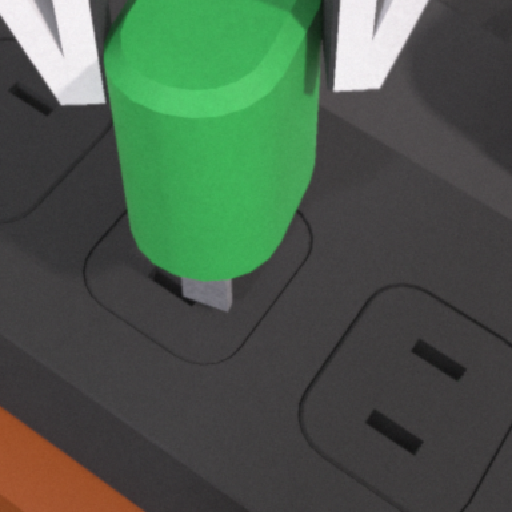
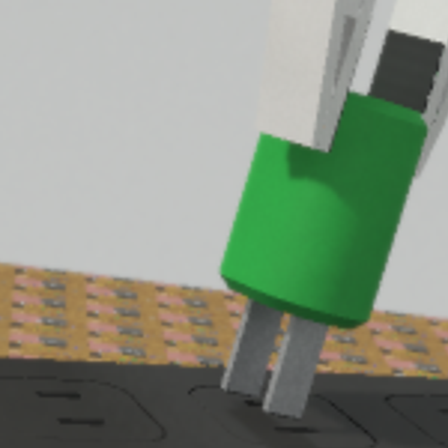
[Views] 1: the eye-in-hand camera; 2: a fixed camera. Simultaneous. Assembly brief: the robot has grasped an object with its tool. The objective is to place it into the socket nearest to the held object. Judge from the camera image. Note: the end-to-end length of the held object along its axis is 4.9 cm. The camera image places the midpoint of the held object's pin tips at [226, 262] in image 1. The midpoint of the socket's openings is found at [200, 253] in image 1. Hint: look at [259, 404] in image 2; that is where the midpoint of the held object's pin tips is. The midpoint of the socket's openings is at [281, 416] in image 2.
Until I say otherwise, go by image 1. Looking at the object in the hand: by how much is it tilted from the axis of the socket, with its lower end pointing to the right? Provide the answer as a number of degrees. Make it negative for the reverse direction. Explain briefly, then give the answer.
Lower end at [226, 262]
30 mm back along its center line: [220, 122]
If it were straight, that would be at [273, 130]
The difference has a component of 53.3 px to the left
At about 8.82 px/mm, that's 53.3 / 8.82 = 6.0 mm
Its top leans asin(6.0 / 30) = 12° that way, so its lower end points to the right
Answer: 12
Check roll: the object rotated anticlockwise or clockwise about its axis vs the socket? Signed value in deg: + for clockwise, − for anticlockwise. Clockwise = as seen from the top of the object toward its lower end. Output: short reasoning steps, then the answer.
Across its lower end, its midline runs from [205, 255] to [248, 270]
Matched to the socket, that would run from [206, 252] to [246, 273]
So it's rolled about 10° anticlockwise
Answer: -10
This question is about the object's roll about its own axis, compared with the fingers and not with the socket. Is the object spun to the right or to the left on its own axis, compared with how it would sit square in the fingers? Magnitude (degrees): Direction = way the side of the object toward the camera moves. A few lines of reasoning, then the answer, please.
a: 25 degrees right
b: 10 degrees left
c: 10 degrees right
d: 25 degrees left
Across its lower end, its midline runs from [205, 255] to [248, 270]
Square in the fingers, that would run from [203, 263] to [250, 261]
So it's rolled about 25° to the left
Answer: d
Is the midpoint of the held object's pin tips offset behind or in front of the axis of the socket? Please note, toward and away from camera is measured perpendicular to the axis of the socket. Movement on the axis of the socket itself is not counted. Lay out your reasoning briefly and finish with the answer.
Image 1: lower end at [226, 262], socket at [200, 253]
Image 2: lower end at [259, 404], socket at [281, 416]
Let g be the gap along the axis, d the offset away from image 1's camera, and s the offset to the right in image 1
s ≈ 3.7 mm
In image 1 it looks -0.1 mm out along the axis: 0.53 g + 0.85 d - 0.02 s = -0.1
In image 2 it looks 1.2 mm out along the axis: 0.96 g - 0.21 d - 0.18 s = 1.2
Solving: g = 1.7 mm, d = -1.1 mm
Answer: In front
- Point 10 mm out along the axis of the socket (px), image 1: [212, 214]
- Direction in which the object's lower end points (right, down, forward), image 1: [0.09, 0.59, 0.81]
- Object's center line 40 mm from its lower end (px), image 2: [336, 153]
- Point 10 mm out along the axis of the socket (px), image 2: [291, 354]
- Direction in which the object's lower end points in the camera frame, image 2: [-0.29, 0.95, 0.12]
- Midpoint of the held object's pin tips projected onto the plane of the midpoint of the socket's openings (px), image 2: [257, 415]
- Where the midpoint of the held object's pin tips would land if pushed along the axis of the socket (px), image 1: [224, 269]
